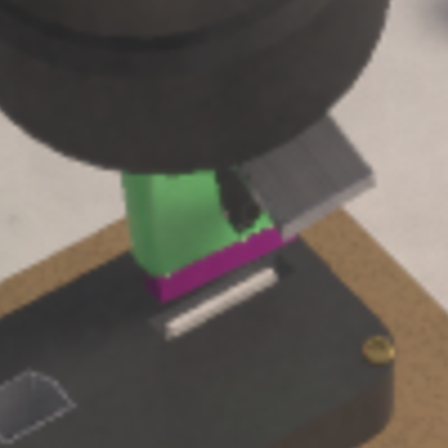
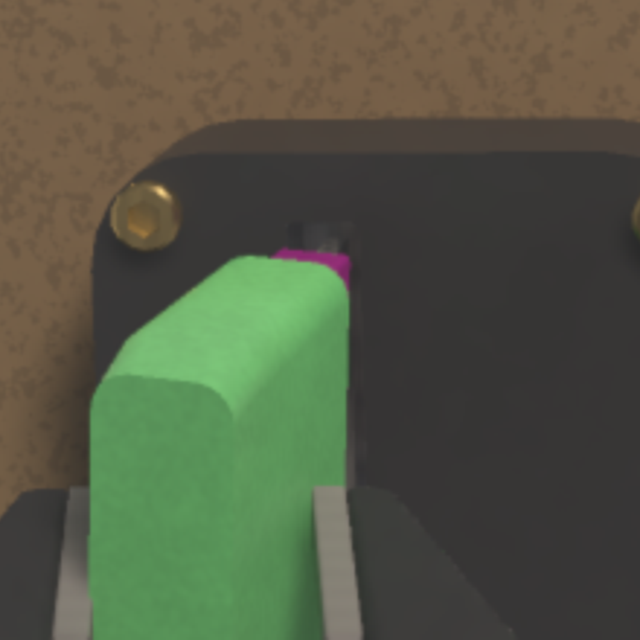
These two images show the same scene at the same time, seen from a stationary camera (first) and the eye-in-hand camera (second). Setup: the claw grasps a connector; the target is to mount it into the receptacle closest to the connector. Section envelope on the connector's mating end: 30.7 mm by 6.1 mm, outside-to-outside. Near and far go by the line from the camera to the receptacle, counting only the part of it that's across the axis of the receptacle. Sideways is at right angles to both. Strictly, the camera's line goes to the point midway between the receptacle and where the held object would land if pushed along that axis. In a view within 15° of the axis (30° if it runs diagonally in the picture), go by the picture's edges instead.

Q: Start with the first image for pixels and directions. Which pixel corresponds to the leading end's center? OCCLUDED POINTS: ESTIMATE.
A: (221, 263)

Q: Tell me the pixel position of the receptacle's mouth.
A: (222, 295)

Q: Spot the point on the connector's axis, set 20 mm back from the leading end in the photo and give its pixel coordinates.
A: (211, 186)

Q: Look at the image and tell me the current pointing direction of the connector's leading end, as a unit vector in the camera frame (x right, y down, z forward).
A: [0.12, 0.79, 0.60]

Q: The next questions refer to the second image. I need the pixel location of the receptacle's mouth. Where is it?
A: (328, 399)

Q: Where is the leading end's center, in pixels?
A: (310, 435)

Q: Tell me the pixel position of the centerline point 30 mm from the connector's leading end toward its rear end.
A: (189, 574)

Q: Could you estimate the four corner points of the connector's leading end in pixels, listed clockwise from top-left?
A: (278, 247), (350, 254), (342, 620), (271, 609)

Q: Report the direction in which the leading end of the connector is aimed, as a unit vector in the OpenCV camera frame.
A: [0.32, -0.09, 0.94]

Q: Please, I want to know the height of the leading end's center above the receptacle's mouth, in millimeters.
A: 9.8 mm

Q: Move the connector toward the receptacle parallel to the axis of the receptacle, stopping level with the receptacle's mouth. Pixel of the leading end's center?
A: (328, 399)

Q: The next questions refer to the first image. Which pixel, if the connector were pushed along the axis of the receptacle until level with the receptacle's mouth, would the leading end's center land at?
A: (222, 295)

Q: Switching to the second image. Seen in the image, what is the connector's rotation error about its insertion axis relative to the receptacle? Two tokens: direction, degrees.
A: clockwise 3

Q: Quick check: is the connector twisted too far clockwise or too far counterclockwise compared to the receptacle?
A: clockwise

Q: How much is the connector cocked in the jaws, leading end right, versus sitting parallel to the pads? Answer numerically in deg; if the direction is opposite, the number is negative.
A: 19

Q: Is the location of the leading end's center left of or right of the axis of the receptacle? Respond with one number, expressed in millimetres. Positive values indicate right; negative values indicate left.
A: 0.0

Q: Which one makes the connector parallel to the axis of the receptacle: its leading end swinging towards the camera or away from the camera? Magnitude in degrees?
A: away, 3 degrees

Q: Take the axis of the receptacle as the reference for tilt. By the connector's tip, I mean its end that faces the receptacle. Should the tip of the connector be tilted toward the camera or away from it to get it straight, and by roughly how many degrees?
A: Away from the camera, 3°

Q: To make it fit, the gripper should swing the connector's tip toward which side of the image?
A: Left
